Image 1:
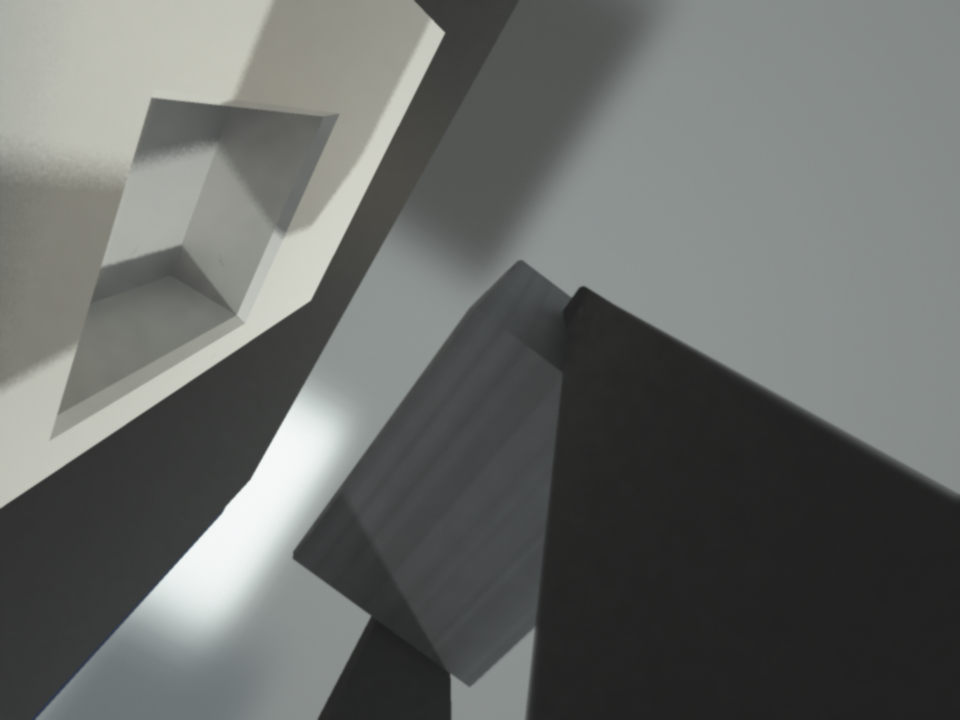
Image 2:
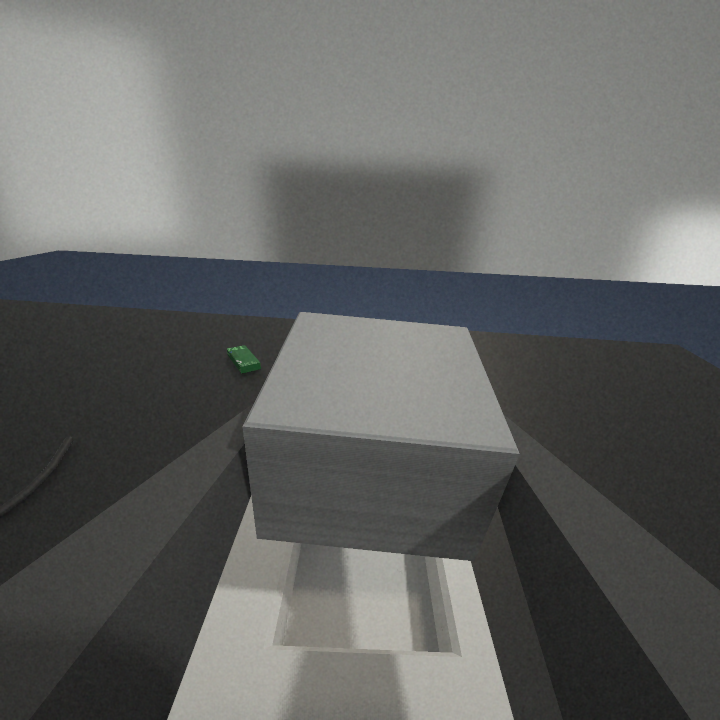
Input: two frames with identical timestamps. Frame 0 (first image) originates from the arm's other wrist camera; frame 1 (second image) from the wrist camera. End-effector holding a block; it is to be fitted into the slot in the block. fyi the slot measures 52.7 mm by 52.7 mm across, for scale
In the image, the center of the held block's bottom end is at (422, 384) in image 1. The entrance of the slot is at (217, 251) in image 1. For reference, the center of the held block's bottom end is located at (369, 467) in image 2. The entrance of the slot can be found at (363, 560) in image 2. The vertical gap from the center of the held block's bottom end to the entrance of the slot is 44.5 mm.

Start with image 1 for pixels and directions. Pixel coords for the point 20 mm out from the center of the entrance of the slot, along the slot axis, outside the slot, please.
(313, 310)
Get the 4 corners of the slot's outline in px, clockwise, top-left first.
(160, 106), (332, 122), (243, 319), (63, 425)
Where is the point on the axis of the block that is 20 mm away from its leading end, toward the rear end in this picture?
(506, 447)
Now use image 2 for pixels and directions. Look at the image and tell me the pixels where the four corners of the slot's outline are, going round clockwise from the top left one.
(301, 500), (427, 505), (453, 648), (271, 641)
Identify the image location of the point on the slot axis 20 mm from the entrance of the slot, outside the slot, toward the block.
(365, 520)
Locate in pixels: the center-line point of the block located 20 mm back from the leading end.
(375, 415)
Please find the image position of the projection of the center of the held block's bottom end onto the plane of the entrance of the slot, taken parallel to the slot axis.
(363, 566)
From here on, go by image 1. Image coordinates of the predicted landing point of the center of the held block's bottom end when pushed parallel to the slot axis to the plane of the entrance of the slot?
(210, 254)
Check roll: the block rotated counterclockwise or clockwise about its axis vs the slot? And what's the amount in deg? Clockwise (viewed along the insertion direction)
2° clockwise
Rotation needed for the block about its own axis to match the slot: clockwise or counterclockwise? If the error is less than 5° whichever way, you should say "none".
none
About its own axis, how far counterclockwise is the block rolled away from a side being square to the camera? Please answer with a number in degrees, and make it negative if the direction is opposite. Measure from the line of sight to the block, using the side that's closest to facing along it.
26
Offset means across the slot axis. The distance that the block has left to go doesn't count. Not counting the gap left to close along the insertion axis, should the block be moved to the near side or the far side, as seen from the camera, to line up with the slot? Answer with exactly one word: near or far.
far
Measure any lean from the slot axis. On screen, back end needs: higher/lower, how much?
Higher, 5°
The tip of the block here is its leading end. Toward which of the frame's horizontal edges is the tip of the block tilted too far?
Toward the top edge
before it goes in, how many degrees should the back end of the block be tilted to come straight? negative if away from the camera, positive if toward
-4°
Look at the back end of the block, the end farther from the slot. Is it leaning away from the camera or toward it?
Toward it
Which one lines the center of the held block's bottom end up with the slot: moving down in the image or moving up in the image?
up
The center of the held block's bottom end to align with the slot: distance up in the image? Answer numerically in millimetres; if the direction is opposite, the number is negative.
1.0
